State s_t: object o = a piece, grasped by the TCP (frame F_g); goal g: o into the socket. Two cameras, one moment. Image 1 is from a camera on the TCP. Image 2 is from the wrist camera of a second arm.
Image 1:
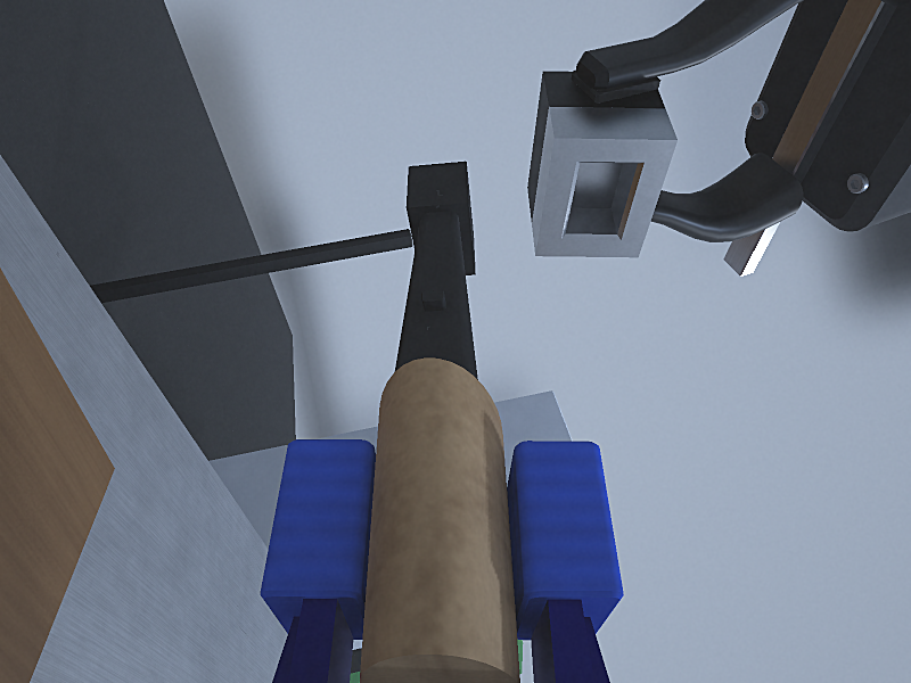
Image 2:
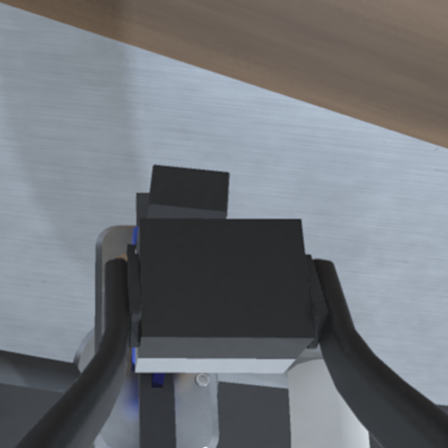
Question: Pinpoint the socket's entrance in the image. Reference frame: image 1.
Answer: (600, 203)
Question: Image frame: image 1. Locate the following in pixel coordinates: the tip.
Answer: (442, 199)
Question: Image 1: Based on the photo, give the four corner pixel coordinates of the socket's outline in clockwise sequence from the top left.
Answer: (580, 165), (638, 166), (617, 237), (565, 236)
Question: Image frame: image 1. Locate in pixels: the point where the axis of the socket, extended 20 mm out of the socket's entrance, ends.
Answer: (616, 274)
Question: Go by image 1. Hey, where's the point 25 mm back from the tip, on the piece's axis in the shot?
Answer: (443, 293)
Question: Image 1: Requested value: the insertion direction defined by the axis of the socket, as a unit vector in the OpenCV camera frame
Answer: [0.00, -0.78, 0.63]
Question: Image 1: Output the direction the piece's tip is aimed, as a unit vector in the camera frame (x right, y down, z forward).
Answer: [-0.02, -0.78, 0.63]
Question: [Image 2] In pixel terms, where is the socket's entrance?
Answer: (206, 318)
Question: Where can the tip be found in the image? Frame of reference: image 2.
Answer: (189, 187)
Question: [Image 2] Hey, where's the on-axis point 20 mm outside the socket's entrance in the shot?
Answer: (194, 346)
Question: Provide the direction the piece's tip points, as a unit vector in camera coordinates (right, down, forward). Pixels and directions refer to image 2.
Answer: [-0.01, -0.40, -0.92]
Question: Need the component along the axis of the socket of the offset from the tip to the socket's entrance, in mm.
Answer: 2 mm
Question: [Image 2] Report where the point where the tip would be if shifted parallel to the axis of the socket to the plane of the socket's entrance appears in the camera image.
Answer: (190, 183)
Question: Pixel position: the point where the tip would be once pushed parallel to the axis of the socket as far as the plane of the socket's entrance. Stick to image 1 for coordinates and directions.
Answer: (442, 193)
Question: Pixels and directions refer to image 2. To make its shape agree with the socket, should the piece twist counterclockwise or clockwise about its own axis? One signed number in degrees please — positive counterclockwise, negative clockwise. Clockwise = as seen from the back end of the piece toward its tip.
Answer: -7
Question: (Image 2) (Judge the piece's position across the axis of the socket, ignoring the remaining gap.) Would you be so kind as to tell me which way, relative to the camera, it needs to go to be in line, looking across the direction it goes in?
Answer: Toward the camera
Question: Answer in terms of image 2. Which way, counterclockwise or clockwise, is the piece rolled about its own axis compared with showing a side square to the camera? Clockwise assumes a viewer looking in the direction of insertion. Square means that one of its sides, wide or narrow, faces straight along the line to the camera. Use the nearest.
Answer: clockwise
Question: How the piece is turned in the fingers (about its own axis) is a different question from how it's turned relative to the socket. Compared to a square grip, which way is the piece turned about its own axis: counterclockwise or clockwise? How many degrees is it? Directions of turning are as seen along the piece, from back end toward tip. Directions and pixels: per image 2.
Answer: counterclockwise, 7 deg
